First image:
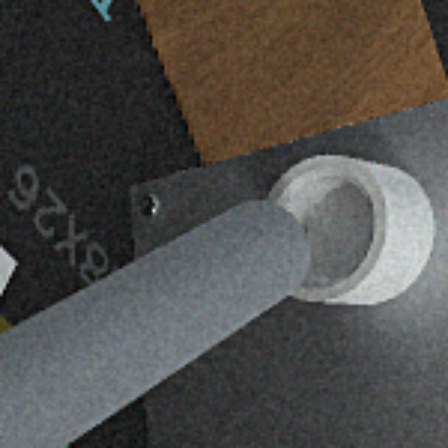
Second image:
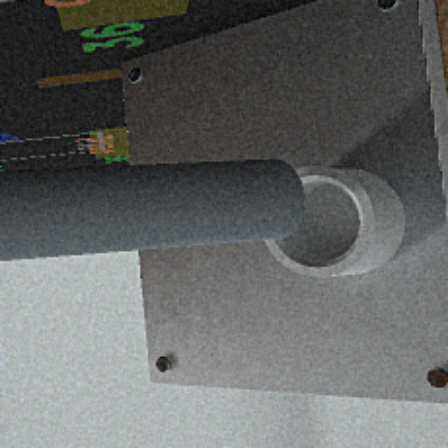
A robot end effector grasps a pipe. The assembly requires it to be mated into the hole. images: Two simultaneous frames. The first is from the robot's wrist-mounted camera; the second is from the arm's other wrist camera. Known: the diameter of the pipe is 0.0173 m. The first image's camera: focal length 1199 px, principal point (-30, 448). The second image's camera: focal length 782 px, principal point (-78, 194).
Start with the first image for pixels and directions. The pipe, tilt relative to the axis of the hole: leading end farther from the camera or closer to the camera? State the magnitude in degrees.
Farther, 8 degrees
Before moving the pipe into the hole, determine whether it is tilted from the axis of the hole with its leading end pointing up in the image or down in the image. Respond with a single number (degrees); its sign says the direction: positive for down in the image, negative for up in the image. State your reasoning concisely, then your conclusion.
Leading end at (262, 250)
50 mm back along its center line: (87, 357)
If it were straight, that would be at (55, 227)
The difference has a component of 123.4 px down in the image
At about 7.21 px/mm, that's 123.4 / 7.21 = 17.1 mm
Its rear end leans asin(17.1 / 50) = 20° that way, so its leading end points up in the image
Answer: -20
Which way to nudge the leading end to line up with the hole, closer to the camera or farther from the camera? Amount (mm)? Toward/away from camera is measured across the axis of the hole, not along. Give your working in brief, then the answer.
The first image: leading end at (262, 250), hole at (320, 228)
The second image: leading end at (274, 198), hole at (314, 221)
Let g be the gap along the axis, d the offset away from the first image's camera, and s the offset downward in the first image
s ≈ 4.8 mm
In the first image it looks 8.5 mm out along the axis: 0.53 g + 0.85 d - 0.02 s = 8.5
In the second image it looks -4.9 mm across the axis (down is positive): -0.98 d - 0.19 s = -4.9
Solving: g = 9.7 mm, d = 4.1 mm
Answer: Closer, 4.1 mm
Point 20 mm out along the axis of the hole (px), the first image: (251, 219)
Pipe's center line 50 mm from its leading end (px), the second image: (67, 211)
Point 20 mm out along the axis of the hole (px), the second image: (268, 221)
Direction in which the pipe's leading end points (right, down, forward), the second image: [0.95, -0.05, 0.30]
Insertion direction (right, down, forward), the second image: [0.78, 0.02, 0.62]
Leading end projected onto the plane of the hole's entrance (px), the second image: (296, 199)
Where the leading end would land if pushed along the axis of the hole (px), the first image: (294, 254)
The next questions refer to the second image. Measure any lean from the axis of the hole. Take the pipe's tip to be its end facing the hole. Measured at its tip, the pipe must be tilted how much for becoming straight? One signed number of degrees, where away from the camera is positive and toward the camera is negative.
+21°
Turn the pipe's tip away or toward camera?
away
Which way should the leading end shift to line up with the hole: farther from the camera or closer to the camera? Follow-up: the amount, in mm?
Closer, 4.1 mm
